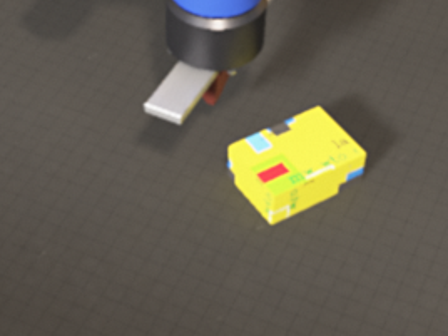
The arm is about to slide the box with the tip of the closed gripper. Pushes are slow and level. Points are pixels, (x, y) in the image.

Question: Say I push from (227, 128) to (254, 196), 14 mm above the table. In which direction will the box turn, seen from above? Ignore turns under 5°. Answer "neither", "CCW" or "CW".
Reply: CCW
